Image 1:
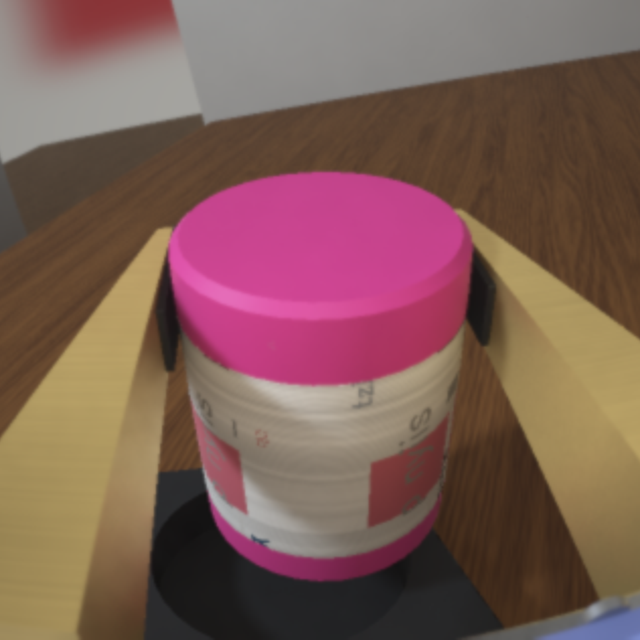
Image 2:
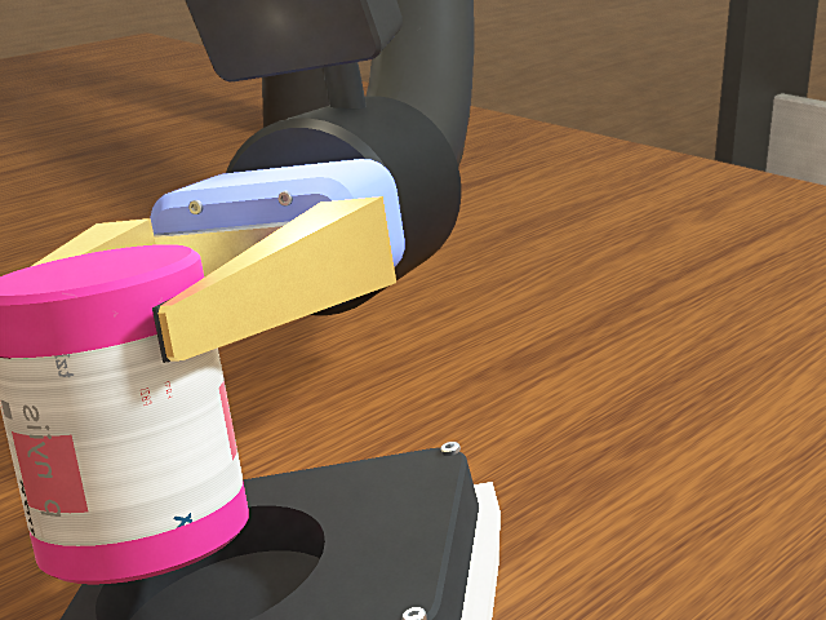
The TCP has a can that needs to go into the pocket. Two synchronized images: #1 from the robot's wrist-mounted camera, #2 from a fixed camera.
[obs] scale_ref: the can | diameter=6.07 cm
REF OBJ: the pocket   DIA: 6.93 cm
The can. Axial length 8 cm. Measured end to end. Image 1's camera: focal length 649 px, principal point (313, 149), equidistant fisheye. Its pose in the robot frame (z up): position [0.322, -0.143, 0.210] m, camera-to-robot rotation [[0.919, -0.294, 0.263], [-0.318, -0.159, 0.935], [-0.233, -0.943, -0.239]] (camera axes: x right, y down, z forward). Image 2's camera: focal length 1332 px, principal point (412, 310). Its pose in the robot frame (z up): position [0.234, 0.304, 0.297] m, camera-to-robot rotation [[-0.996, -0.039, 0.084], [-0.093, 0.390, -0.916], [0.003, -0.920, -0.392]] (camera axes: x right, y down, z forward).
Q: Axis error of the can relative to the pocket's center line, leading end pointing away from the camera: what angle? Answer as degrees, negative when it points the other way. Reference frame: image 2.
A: -6
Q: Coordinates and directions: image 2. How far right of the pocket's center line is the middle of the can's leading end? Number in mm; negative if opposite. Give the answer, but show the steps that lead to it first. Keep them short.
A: Leading end at (145, 539), pocket at (210, 570)
Gap along the axis ≈ 15.8 mm
Pushed straight in, it lands at (162, 585)
Its miss has a component of 50.6 px left
Scale that way ≈ 3.52 px/mm
Offset = 50.6 / 3.52 = 14.4 mm
Answer: -14.4
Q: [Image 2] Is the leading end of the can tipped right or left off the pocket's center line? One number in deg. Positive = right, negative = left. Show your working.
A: Leading end at (145, 539)
50 mm back along its center line: (110, 373)
If it were straight, that would be at (86, 385)
The difference has a component of 26.1 px right
At about 3.73 px/mm, that's 26.1 / 3.73 = 7.0 mm
Its back end leans asin(7.0 / 50) = 8° that way, so its leading end points left
Answer: -8
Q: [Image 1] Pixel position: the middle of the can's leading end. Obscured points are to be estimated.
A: (325, 491)
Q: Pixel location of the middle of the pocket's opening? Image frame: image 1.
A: (280, 552)
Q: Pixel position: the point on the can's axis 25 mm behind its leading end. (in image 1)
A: (324, 426)
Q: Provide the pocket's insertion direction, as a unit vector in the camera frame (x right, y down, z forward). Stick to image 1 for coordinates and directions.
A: [-0.01, 0.98, 0.17]
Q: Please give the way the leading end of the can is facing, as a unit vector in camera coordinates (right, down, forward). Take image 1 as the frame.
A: [0.02, 0.94, 0.33]
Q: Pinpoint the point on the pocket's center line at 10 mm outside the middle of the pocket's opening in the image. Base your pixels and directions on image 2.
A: (200, 541)
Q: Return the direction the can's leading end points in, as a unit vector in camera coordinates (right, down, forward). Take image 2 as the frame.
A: [0.15, 0.96, 0.22]
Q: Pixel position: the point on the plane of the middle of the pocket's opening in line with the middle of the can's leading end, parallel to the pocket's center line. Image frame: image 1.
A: (324, 533)
